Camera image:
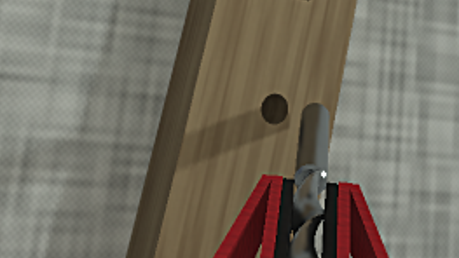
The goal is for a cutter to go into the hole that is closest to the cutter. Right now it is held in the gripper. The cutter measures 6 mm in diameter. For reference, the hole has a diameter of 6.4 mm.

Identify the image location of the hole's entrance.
(274, 109)
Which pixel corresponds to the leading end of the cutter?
(315, 115)
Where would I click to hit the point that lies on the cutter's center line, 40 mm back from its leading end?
(308, 218)
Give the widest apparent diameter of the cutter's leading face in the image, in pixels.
23 px
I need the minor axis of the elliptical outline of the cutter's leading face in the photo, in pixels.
21 px
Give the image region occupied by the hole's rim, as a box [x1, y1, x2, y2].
[261, 93, 288, 124]
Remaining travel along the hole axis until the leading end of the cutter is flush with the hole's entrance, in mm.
5 mm
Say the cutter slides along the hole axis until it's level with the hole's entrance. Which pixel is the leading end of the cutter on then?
(304, 113)
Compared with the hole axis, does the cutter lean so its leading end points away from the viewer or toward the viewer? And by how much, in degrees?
Away, 26°
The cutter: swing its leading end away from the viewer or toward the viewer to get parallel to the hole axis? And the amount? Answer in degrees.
Toward, 26°
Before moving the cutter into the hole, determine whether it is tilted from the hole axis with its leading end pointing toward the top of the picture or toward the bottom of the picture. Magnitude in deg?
Up, 24°
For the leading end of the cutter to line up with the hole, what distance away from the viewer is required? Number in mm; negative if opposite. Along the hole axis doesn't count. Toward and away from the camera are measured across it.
-7
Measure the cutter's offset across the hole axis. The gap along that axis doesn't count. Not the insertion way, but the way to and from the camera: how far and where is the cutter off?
7 mm too far from the camera
